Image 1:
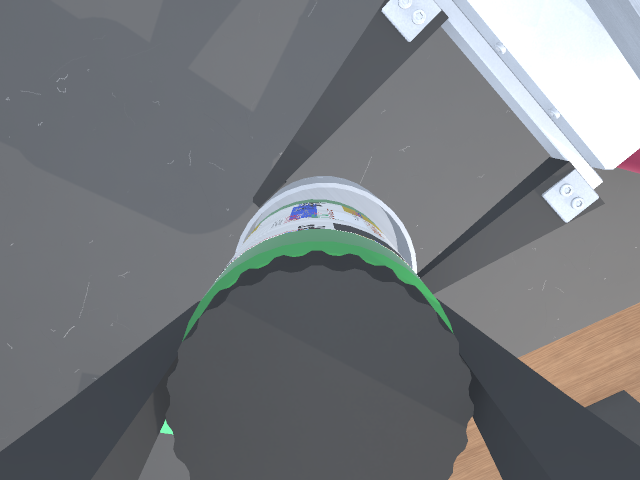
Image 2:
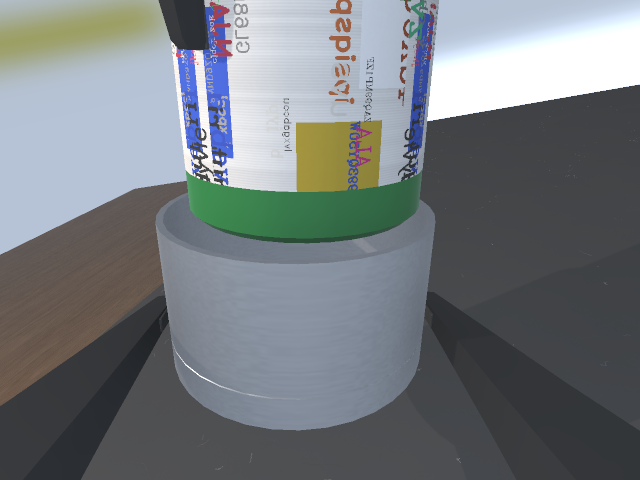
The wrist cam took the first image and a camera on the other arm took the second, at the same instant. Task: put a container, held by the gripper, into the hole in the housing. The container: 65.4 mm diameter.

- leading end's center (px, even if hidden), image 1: (316, 276)
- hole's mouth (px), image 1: (325, 275)
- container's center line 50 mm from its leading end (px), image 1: (318, 322)
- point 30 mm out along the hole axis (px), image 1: (326, 299)
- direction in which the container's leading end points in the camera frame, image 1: [-0.01, -0.21, 0.98]
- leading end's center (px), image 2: (305, 203)
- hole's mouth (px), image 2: (297, 207)
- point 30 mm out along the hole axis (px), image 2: (296, 98)
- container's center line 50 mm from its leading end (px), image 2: (304, 12)
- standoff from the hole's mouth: 0.3 mm
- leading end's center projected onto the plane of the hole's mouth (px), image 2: (305, 204)
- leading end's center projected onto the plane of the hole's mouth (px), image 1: (316, 275)

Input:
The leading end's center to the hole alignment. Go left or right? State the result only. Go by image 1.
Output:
right

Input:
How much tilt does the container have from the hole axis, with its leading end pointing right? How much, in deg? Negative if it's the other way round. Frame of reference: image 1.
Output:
0
